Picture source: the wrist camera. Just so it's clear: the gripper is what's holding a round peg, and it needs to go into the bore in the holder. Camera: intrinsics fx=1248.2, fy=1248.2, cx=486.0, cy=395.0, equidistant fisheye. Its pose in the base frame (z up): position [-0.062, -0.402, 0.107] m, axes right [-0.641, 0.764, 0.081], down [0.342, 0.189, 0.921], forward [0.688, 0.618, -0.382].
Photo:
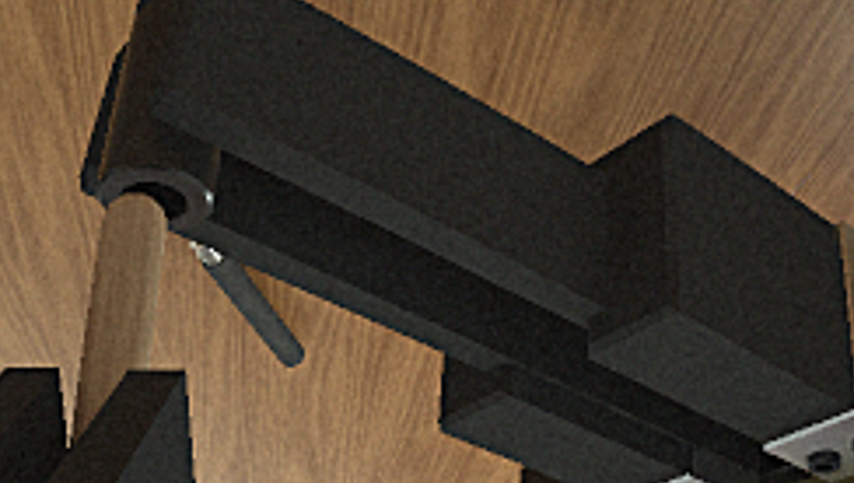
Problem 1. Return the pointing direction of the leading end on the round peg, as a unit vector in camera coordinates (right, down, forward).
[0.00, -0.92, 0.39]
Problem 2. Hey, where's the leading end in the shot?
(138, 198)
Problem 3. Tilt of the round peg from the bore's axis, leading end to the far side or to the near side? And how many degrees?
near side, 2°
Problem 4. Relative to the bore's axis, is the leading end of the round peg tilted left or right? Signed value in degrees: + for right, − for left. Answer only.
-1
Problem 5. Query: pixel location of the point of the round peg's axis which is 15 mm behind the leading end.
(119, 333)
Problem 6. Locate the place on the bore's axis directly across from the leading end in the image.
(149, 224)
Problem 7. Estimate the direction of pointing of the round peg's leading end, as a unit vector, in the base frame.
[-0.04, 0.07, -1.00]
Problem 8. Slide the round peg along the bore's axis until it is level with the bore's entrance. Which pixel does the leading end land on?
(142, 175)
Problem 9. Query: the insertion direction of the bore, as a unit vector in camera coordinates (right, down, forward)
[0.01, -0.90, 0.43]
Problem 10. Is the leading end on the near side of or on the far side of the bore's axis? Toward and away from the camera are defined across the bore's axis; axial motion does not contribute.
near side
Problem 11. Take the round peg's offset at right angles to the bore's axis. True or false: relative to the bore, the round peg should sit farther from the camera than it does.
True
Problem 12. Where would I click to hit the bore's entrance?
(153, 201)
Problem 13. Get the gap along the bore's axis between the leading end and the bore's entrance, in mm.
2.8 mm
